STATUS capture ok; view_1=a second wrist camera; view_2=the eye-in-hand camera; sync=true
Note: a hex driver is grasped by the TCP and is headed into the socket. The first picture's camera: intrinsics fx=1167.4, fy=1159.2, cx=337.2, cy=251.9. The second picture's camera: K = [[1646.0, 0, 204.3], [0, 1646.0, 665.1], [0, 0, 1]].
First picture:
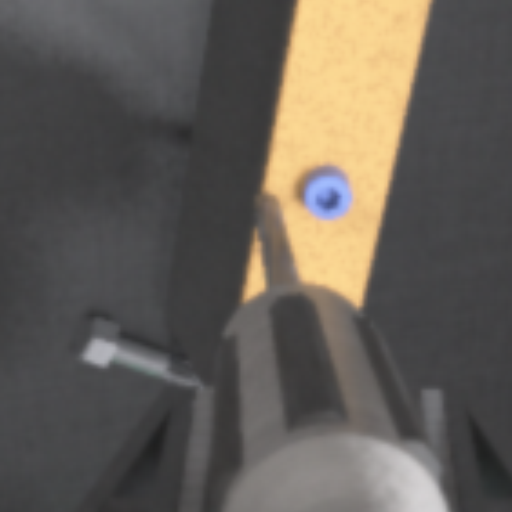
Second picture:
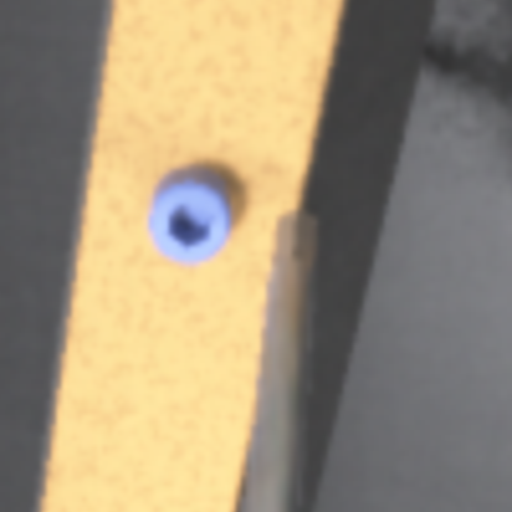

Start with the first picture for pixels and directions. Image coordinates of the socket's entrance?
(328, 198)
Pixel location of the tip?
(266, 203)
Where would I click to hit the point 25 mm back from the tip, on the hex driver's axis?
(273, 235)
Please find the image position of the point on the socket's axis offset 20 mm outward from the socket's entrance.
(330, 245)
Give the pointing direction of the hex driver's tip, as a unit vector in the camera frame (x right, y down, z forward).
[-0.10, -0.23, 0.97]
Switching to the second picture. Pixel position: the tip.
(296, 227)
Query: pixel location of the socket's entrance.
(189, 224)
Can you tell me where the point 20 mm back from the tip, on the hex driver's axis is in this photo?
(286, 339)
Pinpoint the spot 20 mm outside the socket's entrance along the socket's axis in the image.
(184, 299)
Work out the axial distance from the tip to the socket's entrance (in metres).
0.0014
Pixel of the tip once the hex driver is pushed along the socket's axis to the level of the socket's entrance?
(295, 222)
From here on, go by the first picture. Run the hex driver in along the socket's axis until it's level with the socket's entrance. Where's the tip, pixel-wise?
(266, 200)
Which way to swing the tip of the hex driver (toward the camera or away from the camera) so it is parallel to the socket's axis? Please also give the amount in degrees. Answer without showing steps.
10 deg toward
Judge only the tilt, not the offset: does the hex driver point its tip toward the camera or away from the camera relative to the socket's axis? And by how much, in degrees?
10 deg away
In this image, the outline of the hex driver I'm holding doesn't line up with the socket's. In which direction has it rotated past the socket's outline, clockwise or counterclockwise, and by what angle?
Counterclockwise, 10°.
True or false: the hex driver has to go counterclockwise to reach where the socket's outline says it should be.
False.
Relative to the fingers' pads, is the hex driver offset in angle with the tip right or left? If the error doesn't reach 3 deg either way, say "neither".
Left
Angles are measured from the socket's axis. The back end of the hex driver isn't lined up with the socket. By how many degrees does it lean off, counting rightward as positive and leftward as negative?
+4°
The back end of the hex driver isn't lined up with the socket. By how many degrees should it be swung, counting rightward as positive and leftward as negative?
-4°
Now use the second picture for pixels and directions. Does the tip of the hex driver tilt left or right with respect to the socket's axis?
Right
